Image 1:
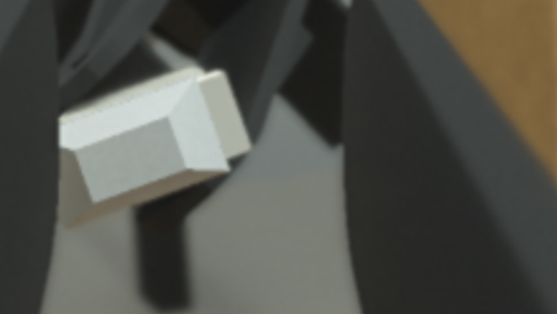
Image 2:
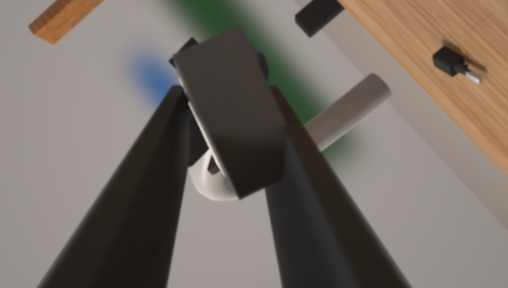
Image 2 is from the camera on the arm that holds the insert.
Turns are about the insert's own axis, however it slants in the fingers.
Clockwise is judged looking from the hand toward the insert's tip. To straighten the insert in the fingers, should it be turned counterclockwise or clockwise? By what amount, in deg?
Clockwise, 24.8 degrees

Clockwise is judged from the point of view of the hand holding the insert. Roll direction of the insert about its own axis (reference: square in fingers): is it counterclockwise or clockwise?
Counterclockwise

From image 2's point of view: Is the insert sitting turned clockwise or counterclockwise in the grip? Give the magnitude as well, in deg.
Counterclockwise, 24.8 degrees

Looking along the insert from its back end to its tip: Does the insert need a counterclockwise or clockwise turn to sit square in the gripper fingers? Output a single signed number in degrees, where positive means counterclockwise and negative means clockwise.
-24.8

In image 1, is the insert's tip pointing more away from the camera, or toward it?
Toward
